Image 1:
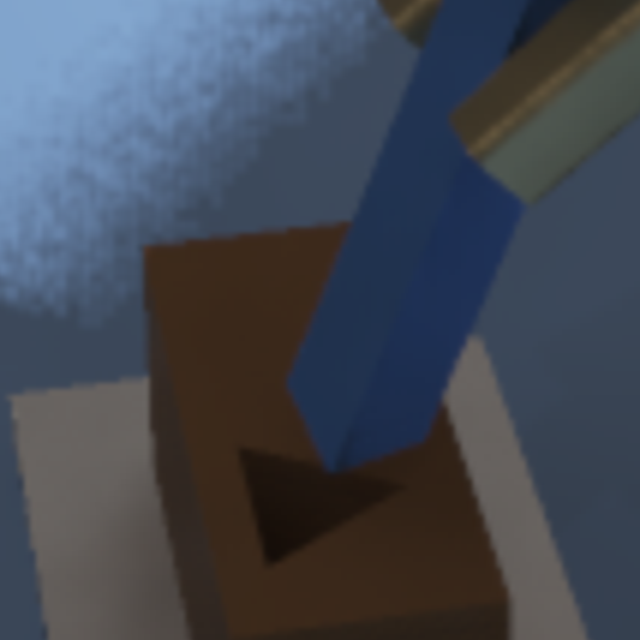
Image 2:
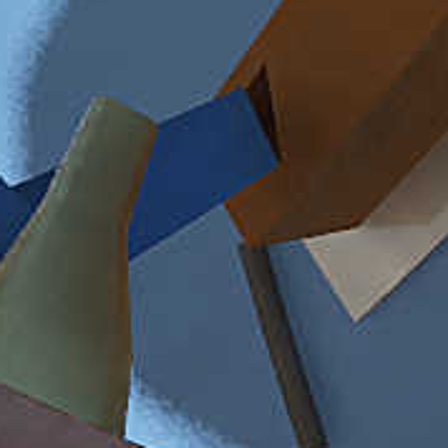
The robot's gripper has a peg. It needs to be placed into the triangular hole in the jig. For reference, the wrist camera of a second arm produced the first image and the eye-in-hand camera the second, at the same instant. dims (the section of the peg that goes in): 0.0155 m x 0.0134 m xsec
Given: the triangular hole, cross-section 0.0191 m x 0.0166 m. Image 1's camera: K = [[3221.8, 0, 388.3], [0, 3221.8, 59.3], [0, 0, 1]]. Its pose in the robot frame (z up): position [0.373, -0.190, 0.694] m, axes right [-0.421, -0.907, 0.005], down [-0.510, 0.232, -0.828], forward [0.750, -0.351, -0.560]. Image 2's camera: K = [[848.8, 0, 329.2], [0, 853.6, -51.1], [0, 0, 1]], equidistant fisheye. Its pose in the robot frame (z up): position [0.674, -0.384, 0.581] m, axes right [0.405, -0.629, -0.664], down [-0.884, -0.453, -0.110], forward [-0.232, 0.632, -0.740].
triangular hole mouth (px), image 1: (304, 499)
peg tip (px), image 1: (347, 432)
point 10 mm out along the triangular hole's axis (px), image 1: (303, 424)
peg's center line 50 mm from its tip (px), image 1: (520, 17)
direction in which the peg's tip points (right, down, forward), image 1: [-0.34, 0.85, 0.41]
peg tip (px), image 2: (241, 134)
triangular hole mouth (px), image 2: (253, 118)
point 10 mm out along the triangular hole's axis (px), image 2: (213, 119)
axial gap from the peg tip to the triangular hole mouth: 7 mm
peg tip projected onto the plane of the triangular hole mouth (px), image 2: (269, 132)
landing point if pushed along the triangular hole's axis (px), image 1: (347, 484)
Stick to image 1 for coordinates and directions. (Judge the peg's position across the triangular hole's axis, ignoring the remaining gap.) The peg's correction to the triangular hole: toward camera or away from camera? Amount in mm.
Toward camera, 2 mm.
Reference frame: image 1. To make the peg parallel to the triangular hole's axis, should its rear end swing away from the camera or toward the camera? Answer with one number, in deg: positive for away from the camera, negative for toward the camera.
-7.8
